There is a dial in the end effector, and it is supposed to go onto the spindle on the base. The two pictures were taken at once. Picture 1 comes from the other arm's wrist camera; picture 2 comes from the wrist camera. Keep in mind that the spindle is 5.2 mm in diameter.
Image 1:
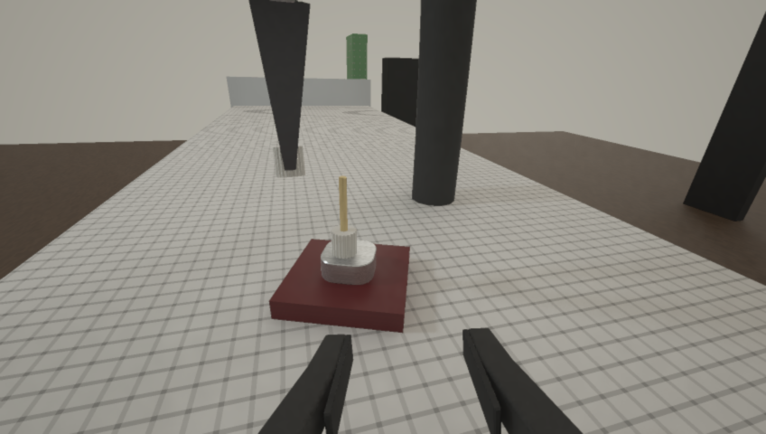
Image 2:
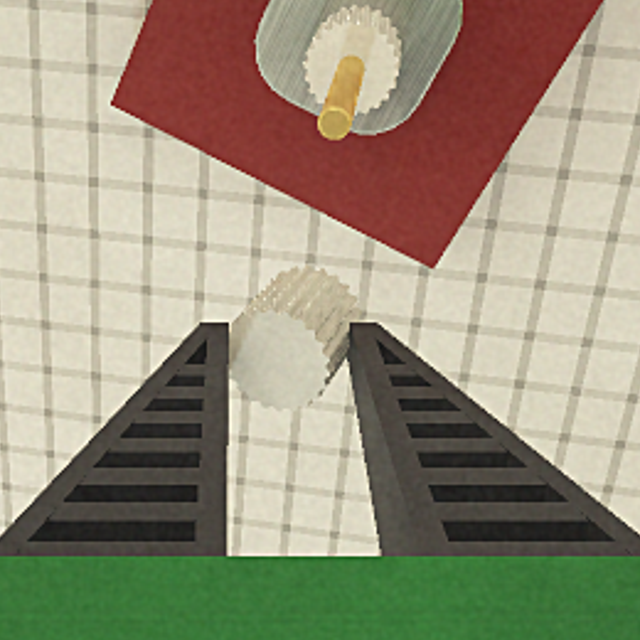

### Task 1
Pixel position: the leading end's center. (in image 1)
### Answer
(290, 176)
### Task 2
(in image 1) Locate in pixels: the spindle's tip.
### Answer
(342, 176)
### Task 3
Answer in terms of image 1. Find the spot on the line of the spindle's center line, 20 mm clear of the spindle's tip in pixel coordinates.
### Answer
(341, 145)
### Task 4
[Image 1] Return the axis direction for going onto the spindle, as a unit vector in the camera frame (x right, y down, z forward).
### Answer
[-0.03, 0.91, 0.41]
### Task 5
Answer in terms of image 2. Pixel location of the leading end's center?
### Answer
(311, 314)
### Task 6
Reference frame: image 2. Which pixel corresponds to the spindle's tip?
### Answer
(334, 123)
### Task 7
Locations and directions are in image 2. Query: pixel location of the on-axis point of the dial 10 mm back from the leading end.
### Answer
(291, 340)
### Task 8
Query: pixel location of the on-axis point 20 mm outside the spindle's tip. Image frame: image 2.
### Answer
(322, 162)
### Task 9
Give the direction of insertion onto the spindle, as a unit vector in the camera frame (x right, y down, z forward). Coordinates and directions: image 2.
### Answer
[0.17, -0.45, 0.88]
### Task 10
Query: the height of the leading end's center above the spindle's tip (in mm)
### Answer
2.1
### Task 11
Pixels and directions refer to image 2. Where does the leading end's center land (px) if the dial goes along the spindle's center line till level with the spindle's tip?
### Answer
(312, 309)
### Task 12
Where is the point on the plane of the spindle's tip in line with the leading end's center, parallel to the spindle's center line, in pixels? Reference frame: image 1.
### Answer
(291, 179)
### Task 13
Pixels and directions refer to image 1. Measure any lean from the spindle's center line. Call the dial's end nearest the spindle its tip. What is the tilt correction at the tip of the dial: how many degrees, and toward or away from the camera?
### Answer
13° away from the camera
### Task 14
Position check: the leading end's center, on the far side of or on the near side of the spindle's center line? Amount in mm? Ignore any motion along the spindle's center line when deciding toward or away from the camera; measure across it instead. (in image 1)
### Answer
1.6 mm to the near side
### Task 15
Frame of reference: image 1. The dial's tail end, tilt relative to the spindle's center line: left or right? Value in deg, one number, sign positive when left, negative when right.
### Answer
2
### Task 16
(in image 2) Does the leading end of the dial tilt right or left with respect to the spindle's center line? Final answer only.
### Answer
Right
